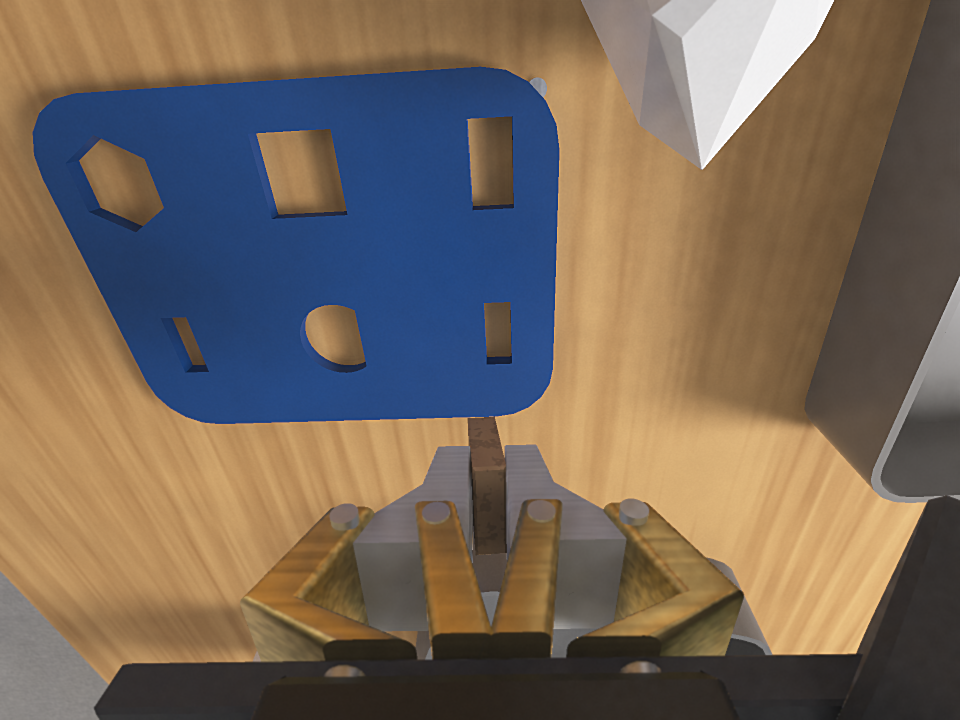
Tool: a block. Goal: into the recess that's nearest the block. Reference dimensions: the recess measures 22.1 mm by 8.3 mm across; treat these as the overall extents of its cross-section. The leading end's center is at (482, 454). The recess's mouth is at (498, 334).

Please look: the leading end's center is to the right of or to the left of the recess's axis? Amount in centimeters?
left, 0.41 cm
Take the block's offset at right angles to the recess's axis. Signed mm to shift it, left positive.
-4.1 mm
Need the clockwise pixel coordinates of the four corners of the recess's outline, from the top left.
(483, 303), (510, 301), (512, 363), (486, 364)
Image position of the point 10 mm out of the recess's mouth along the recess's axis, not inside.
(498, 350)
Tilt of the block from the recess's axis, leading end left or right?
left
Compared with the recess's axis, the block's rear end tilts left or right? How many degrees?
right, 5.2°
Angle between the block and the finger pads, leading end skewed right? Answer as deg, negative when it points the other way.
-4.0
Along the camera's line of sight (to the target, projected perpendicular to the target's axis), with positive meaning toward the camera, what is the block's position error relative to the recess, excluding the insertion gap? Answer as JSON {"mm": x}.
{"mm": -9.8}
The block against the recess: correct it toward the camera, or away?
toward the camera
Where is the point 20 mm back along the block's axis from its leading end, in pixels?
(488, 501)
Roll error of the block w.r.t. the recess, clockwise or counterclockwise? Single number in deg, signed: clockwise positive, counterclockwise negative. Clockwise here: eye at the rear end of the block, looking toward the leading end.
1.8
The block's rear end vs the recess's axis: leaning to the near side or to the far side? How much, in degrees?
near side, 14.4°
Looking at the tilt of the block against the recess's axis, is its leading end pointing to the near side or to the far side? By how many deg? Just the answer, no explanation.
far side, 14.4°
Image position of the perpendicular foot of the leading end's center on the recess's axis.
(499, 423)
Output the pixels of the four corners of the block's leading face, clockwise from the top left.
(469, 419), (492, 417), (493, 487), (472, 488)
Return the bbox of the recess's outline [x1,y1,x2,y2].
[483, 301, 512, 364]
